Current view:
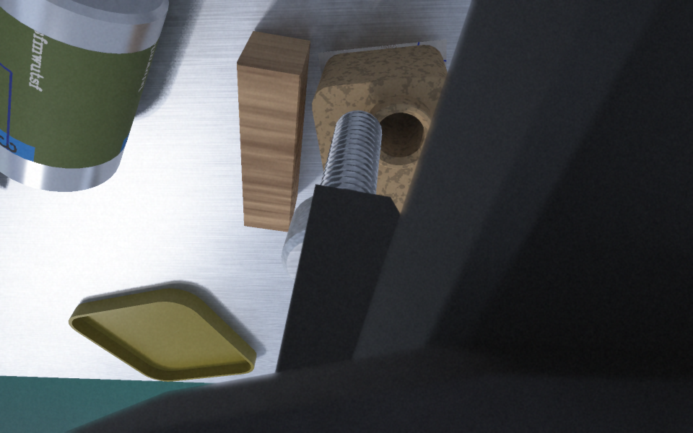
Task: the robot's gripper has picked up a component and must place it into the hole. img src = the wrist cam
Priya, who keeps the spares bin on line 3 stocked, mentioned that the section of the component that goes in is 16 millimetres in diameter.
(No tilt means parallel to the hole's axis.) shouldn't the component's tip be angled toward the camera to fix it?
no
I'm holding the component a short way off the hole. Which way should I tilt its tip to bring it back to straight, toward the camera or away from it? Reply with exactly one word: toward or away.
away
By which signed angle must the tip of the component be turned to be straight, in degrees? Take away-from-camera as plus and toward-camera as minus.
+5°
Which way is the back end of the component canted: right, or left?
It's canted left.
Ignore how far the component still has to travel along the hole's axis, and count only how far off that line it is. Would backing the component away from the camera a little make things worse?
No
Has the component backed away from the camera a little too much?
No
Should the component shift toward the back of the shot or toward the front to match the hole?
Toward the back
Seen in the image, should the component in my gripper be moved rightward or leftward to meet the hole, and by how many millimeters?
Rightward, 13.8 mm
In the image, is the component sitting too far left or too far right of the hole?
Left
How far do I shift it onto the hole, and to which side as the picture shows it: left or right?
13.8 mm to the right
